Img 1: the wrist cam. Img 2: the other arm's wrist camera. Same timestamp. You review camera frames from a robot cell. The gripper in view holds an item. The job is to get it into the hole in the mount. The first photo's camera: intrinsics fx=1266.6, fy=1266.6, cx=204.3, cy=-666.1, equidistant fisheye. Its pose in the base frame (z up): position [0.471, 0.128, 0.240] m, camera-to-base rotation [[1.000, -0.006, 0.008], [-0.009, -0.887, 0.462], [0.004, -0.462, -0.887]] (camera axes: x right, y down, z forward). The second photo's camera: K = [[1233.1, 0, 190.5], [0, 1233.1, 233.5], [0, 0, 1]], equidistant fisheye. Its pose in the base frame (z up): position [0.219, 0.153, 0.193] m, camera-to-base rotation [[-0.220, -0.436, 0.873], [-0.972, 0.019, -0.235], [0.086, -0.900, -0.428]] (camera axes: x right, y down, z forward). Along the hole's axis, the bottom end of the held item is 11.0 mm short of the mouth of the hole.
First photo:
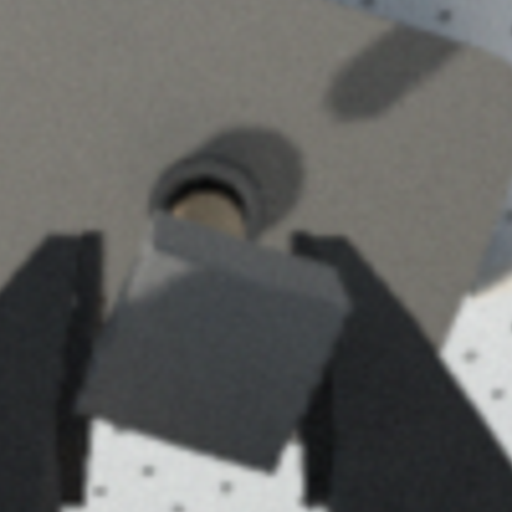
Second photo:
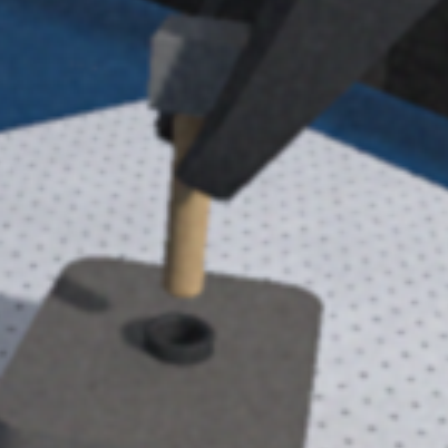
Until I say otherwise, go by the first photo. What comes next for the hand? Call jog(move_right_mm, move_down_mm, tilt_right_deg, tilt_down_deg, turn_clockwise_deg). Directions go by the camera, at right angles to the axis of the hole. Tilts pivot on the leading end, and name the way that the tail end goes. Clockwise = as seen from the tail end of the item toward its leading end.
jog(0.1, 0.7, 0, 0, 0)
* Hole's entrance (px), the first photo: [206, 213]
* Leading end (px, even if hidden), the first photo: [206, 224]
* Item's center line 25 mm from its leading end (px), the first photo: [208, 266]
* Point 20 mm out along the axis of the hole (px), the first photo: [207, 243]
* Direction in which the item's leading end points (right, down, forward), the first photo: [-0.01, 0.47, 0.89]
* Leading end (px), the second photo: [181, 290]
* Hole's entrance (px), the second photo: [180, 329]
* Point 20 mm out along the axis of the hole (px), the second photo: [186, 257]
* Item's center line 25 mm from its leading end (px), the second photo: [189, 195]
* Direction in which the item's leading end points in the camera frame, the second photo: [-0.08, 0.90, 0.43]
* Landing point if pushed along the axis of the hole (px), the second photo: [177, 330]
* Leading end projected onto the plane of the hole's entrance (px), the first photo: [205, 209]
